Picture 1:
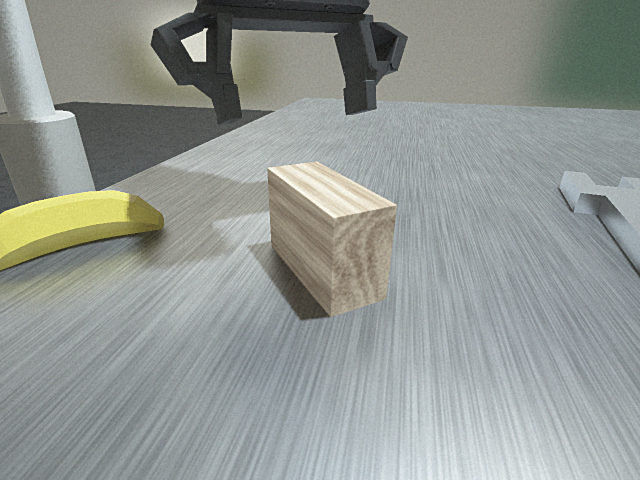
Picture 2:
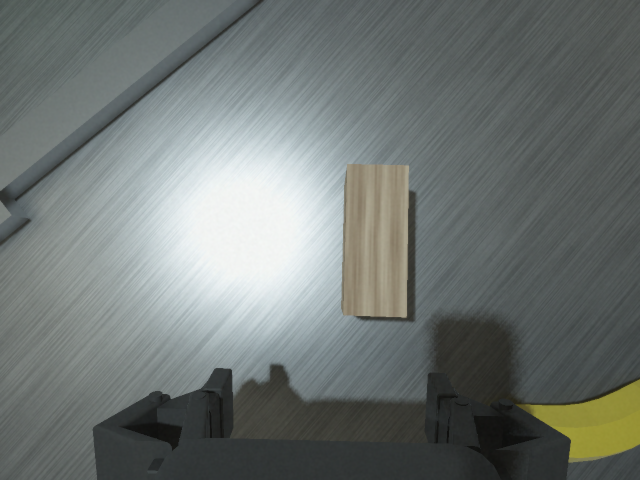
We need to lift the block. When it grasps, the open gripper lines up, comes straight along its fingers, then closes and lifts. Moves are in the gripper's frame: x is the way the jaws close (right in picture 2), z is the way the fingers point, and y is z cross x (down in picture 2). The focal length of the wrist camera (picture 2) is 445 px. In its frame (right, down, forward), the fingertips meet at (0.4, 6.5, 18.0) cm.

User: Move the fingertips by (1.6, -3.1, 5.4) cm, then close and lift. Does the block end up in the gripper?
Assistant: Yes.

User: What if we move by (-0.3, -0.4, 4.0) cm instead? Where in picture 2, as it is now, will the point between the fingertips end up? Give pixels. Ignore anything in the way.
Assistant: (324, 349)

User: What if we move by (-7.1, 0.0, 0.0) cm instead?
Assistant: (156, 396)
